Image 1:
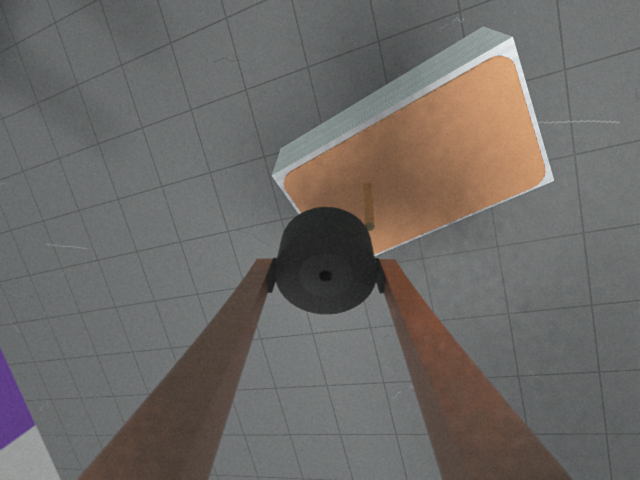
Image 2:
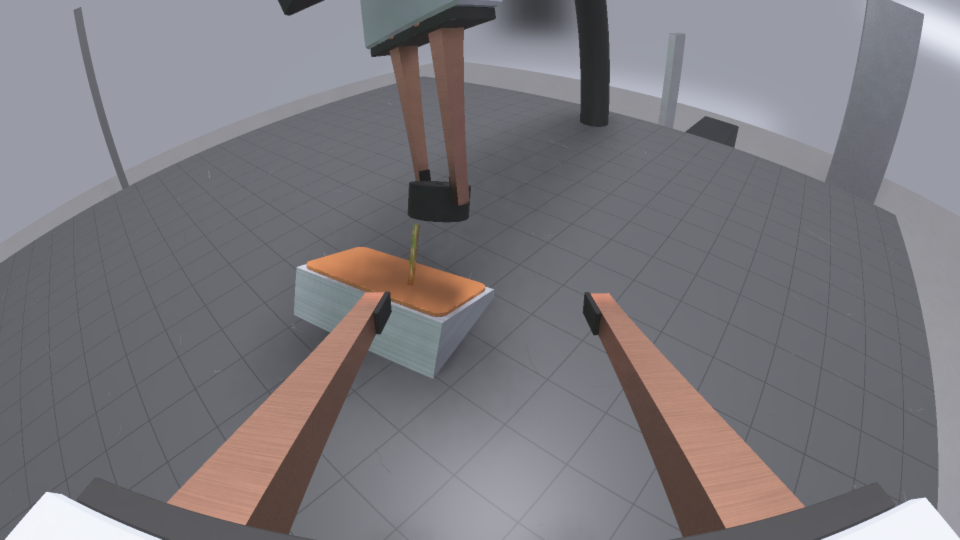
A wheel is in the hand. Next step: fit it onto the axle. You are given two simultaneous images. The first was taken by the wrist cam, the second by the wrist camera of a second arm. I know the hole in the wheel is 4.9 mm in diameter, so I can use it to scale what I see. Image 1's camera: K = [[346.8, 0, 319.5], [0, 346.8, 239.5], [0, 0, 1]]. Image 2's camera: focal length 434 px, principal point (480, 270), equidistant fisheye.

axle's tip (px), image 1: (369, 226)
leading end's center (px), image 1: (326, 246)
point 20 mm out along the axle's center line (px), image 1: (371, 254)
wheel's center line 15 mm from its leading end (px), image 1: (325, 268)
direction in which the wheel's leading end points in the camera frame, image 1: [0.02, -0.51, 0.86]
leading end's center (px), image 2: (438, 216)
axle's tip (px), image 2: (416, 224)
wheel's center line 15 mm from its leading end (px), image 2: (439, 191)
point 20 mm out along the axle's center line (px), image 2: (420, 192)
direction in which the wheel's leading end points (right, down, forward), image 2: [-0.08, 0.96, 0.28]
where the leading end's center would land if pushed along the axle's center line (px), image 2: (436, 231)
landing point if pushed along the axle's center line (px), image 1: (327, 235)

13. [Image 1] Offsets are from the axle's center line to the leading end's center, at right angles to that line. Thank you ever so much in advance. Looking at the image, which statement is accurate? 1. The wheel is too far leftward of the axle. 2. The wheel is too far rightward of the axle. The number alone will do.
1

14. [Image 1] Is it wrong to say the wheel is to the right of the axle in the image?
Yes

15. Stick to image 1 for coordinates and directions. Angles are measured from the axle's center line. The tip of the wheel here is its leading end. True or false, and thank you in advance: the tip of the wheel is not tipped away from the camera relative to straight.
False

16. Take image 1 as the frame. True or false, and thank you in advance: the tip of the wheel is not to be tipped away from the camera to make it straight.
True

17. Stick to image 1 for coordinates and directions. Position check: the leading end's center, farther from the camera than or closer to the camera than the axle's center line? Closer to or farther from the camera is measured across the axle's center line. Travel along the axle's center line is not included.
farther

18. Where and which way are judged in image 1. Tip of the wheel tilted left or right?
Left

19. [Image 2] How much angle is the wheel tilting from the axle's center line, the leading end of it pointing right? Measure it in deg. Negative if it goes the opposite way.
4

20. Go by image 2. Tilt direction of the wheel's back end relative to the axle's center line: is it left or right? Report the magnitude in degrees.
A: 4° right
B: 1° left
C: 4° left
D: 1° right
C

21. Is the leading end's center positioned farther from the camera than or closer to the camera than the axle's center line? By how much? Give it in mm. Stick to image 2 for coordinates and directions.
closer, 13 mm

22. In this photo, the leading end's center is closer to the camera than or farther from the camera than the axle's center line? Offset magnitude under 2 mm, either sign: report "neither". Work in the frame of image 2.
closer
